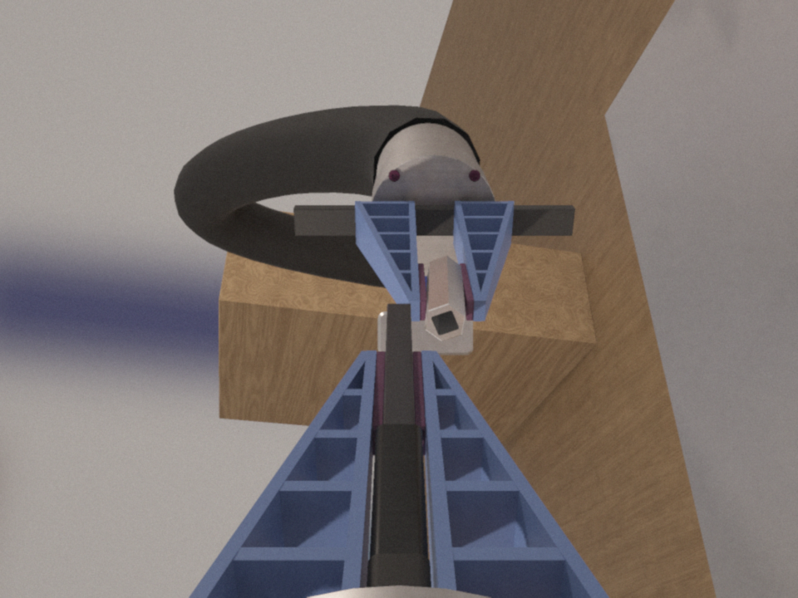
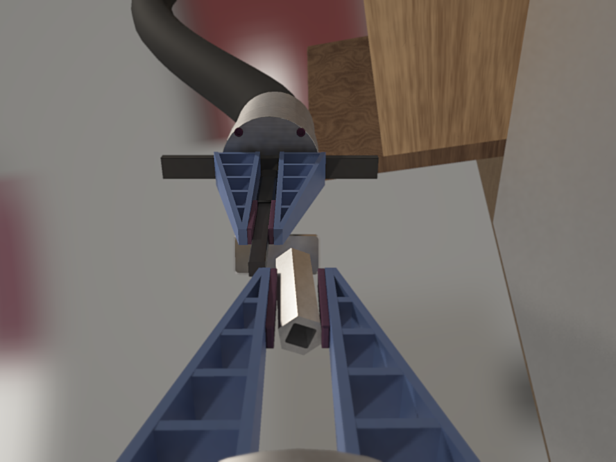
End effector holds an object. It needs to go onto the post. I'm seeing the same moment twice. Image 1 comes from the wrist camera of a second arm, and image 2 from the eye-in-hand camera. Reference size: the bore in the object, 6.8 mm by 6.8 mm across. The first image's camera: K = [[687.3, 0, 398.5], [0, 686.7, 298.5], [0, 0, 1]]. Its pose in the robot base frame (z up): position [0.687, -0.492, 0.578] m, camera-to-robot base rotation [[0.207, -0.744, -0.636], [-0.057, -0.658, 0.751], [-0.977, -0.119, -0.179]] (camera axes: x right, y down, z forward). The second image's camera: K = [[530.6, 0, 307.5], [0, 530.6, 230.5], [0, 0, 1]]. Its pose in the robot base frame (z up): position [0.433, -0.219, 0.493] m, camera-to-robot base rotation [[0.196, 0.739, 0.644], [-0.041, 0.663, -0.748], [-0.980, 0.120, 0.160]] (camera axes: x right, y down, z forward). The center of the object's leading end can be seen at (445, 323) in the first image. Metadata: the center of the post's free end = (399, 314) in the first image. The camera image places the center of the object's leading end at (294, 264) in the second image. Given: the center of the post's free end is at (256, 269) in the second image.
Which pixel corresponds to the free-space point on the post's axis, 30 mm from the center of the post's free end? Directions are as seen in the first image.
(399, 271)

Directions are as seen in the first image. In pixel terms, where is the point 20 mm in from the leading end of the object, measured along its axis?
(444, 295)

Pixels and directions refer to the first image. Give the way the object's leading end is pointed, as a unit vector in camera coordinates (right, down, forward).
[-0.05, 0.42, -0.91]

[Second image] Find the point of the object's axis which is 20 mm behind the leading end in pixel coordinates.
(297, 296)

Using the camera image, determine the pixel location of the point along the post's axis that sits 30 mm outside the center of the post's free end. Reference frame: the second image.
(250, 315)

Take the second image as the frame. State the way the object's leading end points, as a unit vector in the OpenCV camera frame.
[-0.07, -0.43, 0.90]

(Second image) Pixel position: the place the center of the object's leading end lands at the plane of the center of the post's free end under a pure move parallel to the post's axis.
(294, 242)

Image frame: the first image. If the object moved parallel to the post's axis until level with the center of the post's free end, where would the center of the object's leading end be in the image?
(448, 349)

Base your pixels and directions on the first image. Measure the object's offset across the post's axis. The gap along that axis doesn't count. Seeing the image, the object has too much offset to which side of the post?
The right

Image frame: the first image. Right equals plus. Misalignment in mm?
12.9 mm

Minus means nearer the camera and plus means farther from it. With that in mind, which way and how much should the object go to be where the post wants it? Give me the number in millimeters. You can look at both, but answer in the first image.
-12.1 mm

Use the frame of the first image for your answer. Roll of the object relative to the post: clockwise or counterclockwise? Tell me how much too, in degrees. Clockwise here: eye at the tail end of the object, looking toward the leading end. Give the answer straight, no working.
23 deg clockwise

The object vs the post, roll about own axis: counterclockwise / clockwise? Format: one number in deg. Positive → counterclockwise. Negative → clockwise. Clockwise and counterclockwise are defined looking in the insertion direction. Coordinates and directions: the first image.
-23
